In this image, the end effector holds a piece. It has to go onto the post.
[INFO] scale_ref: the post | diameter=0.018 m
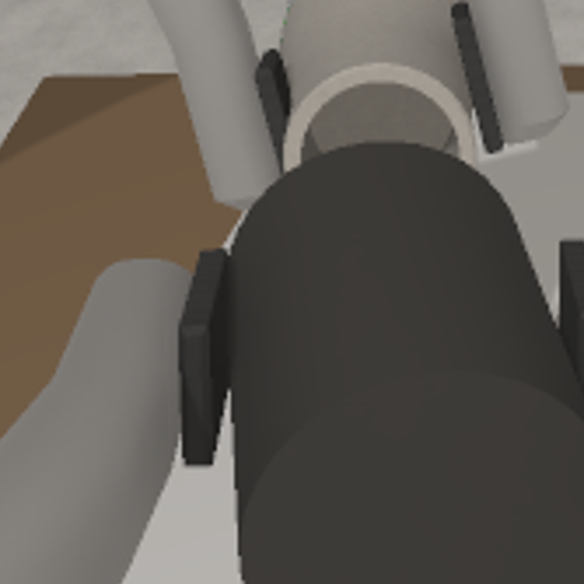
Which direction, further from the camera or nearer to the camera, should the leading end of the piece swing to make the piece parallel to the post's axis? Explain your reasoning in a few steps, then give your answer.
Leading end at (376, 274)
30 mm back along its center line: (430, 523)
If it were straight, that would be at (372, 468)
The difference has a component of 59.7 px further from the camera
At about 15.29 px/mm, that's 59.7 / 15.29 = 3.9 mm
Its tail end leans asin(3.9 / 30) = 7° that way, so its leading end points nearer to the camera
Answer: further
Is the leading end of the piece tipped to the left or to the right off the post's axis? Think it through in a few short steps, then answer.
Leading end at (376, 274)
30 mm back along its center line: (430, 523)
If it were straight, that would be at (372, 468)
The difference has a component of 58.9 px to the right
At about 16.79 px/mm, that's 58.9 / 16.79 = 3.5 mm
Its tail end leans asin(3.5 / 30) = 7° that way, so its leading end points to the left
Answer: left
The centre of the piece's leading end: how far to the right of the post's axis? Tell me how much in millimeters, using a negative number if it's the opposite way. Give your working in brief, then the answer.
Leading end at (376, 274), post at (380, 158)
Gap along the axis ≈ 28.2 mm
Pushed straight on, it lands at (378, 158)
Its miss has a component of 2.4 px to the left
Scale that way ≈ 10.83 px/mm
Offset = 2.4 / 10.83 = 0.2 mm
Answer: -0.2
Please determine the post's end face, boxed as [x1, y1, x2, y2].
[283, 65, 476, 248]
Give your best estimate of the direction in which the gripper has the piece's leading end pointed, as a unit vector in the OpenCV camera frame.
[-0.21, -0.33, 0.92]
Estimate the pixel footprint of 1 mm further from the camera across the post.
10.3
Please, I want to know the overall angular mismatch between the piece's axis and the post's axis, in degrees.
10°
